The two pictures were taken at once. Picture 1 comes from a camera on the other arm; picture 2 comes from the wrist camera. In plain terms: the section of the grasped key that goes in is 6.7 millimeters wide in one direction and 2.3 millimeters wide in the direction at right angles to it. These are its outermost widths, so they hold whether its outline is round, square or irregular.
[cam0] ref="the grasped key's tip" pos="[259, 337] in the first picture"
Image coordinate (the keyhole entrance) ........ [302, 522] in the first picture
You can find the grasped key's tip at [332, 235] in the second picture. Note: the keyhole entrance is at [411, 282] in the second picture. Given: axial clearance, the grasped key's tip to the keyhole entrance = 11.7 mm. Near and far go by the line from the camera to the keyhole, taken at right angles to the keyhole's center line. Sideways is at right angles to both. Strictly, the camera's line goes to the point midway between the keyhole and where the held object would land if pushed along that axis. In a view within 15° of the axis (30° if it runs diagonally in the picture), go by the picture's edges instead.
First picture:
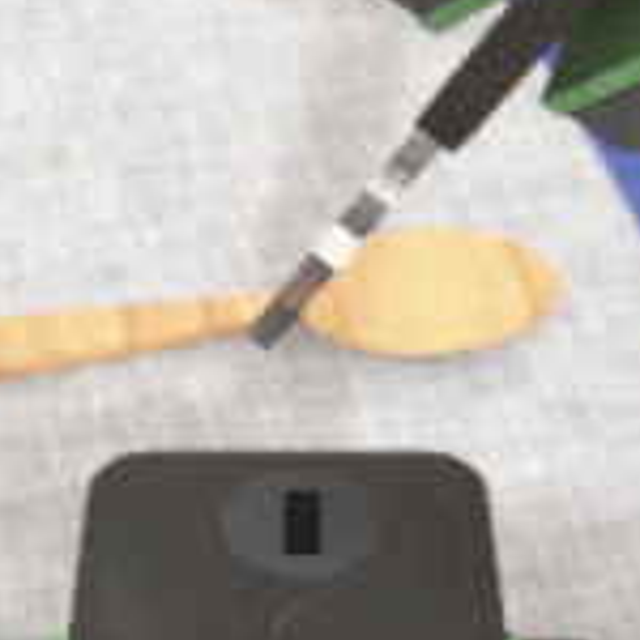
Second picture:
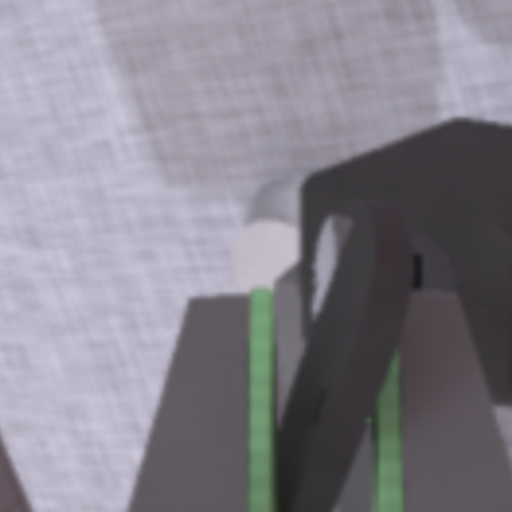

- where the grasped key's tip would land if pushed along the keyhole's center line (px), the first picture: [260, 454]
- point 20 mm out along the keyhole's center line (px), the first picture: [303, 309]
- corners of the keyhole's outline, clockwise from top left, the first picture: [283, 491], [320, 491], [322, 554], [283, 554]
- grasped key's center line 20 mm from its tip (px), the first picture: [416, 152]
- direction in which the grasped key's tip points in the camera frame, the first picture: [-0.56, 0.57, 0.60]
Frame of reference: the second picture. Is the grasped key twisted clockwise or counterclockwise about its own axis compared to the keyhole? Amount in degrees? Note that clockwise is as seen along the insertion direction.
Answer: 19.7 deg clockwise
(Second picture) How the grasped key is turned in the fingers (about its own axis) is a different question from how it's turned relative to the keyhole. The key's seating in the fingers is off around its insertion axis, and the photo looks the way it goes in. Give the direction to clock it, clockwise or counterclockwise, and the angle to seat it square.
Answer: counterclockwise, 19.7°
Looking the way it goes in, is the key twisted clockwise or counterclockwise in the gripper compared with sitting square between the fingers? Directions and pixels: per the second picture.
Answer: It's twisted clockwise in the gripper.
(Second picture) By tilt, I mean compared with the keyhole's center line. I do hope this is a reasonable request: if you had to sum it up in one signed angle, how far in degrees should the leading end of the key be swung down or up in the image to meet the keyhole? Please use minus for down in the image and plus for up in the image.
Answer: -18.0°
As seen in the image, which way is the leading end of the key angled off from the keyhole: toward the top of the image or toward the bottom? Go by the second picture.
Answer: top
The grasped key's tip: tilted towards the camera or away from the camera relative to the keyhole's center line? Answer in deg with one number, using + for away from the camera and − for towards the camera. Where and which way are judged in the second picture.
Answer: 29.6
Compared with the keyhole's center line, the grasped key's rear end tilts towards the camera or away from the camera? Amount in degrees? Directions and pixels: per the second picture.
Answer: 29.6 deg towards
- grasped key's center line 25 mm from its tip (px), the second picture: [334, 318]
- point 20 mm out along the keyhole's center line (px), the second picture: [314, 334]
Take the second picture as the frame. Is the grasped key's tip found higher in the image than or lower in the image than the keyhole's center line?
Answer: higher
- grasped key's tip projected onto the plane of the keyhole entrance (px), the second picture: [387, 210]
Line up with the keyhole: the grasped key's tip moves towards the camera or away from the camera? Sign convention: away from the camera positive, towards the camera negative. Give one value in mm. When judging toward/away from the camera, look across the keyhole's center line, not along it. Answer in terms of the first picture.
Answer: -8
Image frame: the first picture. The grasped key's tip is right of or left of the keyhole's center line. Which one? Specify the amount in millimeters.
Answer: 3 mm left
